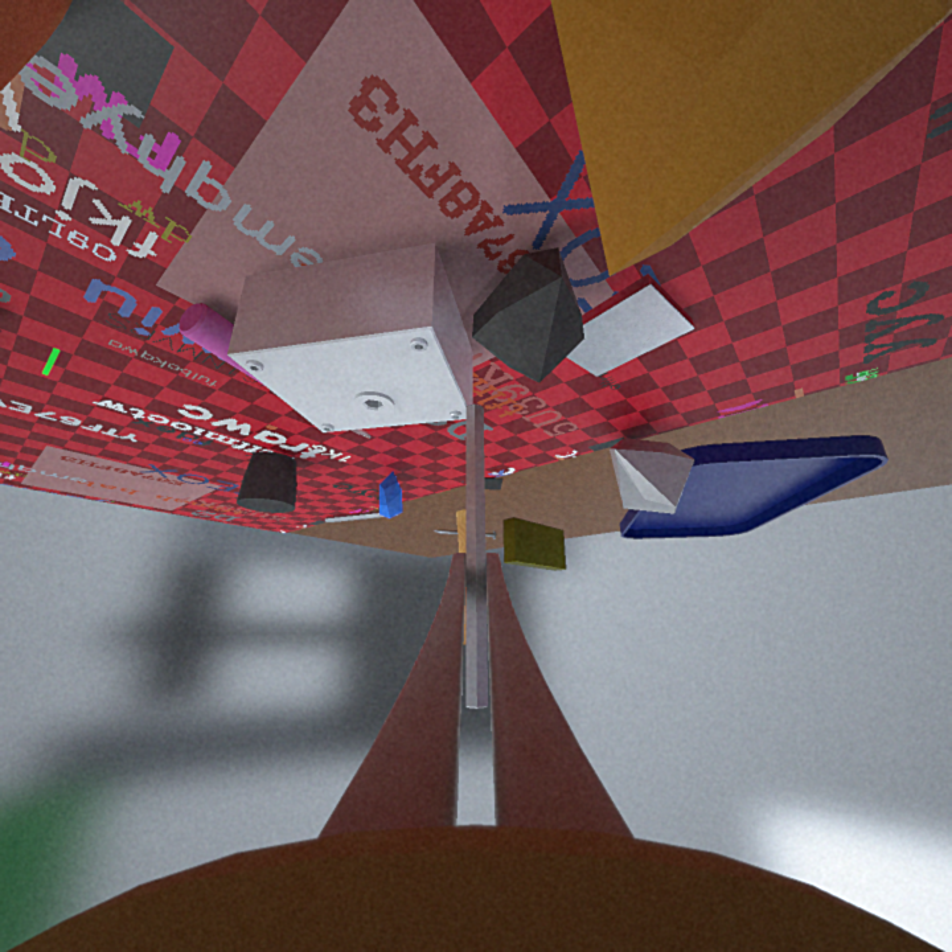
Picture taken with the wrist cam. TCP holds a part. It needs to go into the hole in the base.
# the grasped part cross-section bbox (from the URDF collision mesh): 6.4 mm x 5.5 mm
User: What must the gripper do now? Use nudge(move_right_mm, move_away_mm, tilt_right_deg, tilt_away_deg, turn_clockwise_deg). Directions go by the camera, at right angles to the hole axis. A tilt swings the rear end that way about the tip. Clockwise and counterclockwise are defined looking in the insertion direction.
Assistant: nudge(-33.7, 23.7, -1, -1, -11)
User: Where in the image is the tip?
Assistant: (474, 407)
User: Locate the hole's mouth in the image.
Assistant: (373, 405)
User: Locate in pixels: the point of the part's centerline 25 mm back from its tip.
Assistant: (475, 483)
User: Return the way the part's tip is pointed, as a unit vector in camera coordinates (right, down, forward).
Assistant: [-0.01, -0.95, 0.32]
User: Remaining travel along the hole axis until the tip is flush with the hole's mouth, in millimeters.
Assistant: 11 mm
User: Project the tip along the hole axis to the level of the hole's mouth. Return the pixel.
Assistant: (474, 377)
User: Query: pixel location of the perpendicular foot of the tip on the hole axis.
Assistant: (371, 433)
